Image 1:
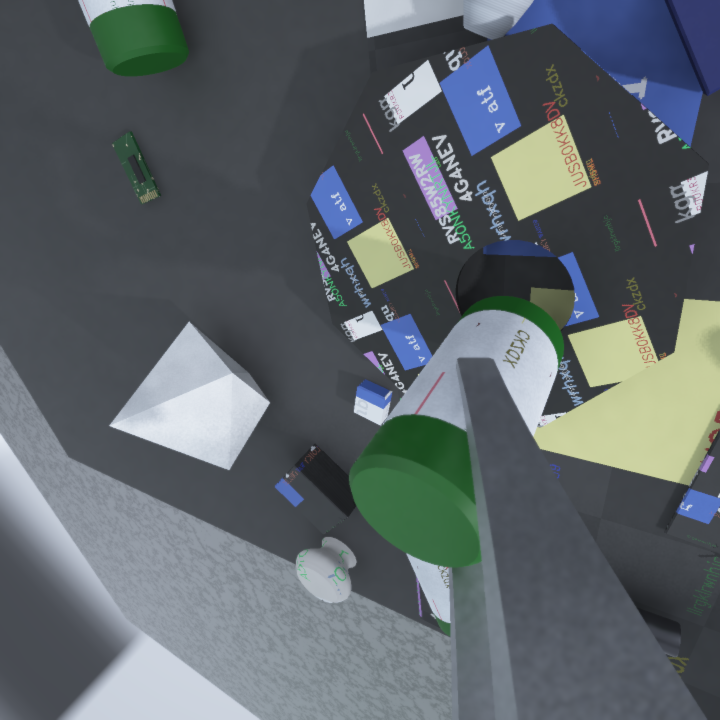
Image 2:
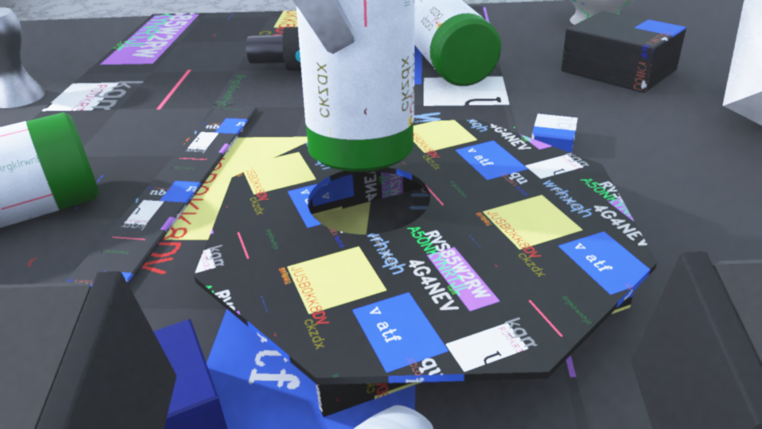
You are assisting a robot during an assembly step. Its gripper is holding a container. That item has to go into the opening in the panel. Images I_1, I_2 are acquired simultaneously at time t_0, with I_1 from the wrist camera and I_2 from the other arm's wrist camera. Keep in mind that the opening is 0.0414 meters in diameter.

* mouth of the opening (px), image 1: (511, 297)
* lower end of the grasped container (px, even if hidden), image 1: (509, 339)
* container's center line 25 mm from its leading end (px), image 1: (486, 381)
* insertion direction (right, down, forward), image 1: [0.51, -0.47, 0.72]
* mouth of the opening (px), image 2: (368, 197)
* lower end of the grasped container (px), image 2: (360, 151)
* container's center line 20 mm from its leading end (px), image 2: (359, 94)
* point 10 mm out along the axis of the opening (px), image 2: (367, 172)
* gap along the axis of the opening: 11.9 mm
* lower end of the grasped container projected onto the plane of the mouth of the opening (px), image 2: (363, 181)
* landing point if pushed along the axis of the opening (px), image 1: (517, 325)

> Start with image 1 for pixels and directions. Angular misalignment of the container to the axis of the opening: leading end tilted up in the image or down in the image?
up

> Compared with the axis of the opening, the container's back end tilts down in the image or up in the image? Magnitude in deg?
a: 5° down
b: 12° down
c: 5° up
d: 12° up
a

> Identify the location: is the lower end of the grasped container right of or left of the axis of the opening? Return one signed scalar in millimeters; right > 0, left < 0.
4.3

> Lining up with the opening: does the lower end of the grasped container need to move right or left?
left

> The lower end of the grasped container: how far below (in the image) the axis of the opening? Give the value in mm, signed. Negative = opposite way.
10.1

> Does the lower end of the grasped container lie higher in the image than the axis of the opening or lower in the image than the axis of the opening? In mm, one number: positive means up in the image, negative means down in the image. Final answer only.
-10.1
